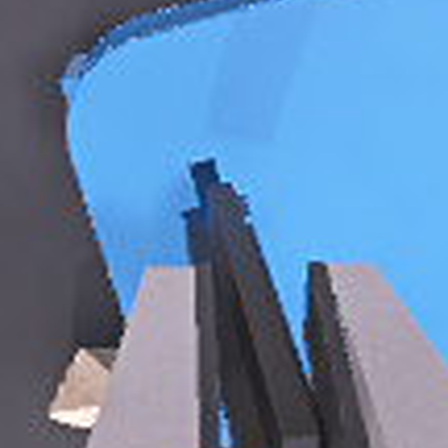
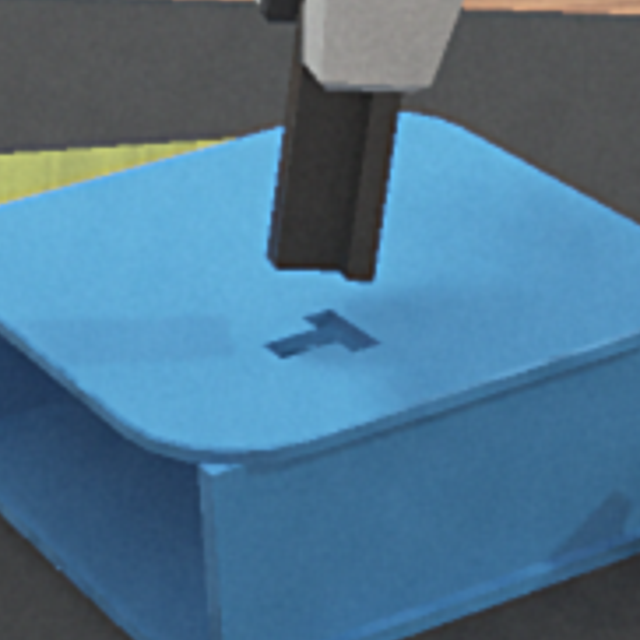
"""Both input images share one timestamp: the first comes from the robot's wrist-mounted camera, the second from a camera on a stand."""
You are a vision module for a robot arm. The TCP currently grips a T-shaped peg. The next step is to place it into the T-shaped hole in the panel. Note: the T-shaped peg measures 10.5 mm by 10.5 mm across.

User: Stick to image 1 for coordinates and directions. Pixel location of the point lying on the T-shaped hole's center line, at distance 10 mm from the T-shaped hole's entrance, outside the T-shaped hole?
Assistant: (213,212)
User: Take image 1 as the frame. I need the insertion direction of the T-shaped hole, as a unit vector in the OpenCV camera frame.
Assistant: [-0.08, -0.33, 0.94]
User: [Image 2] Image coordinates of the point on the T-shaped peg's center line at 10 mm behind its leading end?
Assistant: (327,180)
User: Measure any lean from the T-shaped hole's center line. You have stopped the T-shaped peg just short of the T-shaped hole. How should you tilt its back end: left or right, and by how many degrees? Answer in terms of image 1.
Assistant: Left, 3°
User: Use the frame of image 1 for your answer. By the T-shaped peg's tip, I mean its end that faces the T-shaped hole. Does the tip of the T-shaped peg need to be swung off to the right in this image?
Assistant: Yes.
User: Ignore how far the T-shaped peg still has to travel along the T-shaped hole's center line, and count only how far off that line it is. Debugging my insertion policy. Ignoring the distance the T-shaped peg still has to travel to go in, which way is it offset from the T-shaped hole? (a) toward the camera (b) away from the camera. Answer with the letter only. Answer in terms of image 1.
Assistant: b
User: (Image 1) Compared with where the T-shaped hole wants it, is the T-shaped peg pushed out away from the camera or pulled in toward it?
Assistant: Pushed out
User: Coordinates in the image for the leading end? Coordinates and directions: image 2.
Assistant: (315,266)
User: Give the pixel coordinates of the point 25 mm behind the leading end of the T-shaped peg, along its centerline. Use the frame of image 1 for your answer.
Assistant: (247,308)
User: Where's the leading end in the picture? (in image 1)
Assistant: (218,213)
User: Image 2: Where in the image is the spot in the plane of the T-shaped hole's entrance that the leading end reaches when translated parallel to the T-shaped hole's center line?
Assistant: (318,334)
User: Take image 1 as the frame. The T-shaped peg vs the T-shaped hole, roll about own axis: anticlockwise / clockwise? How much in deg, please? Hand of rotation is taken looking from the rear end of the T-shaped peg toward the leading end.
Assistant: 15° clockwise
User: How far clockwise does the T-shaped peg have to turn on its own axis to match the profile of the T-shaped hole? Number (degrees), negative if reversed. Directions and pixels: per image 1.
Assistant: -15
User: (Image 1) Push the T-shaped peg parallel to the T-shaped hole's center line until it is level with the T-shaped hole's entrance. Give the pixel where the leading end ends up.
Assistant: (215,197)
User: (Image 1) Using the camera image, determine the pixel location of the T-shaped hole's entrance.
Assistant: (209,193)
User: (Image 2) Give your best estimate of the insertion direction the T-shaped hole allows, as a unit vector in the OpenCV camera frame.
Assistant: [0.07, 0.88, 0.48]
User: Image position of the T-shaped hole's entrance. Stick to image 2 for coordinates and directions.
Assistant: (314,338)
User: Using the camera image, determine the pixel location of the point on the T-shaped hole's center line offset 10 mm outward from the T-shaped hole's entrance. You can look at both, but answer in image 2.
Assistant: (310,257)
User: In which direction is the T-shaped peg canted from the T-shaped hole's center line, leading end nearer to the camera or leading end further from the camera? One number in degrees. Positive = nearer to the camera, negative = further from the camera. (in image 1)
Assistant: 13
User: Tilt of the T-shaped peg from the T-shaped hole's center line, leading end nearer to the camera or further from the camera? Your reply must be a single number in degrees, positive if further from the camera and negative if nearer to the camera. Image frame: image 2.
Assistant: -8
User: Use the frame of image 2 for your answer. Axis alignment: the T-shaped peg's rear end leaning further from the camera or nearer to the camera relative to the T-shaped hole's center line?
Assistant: further
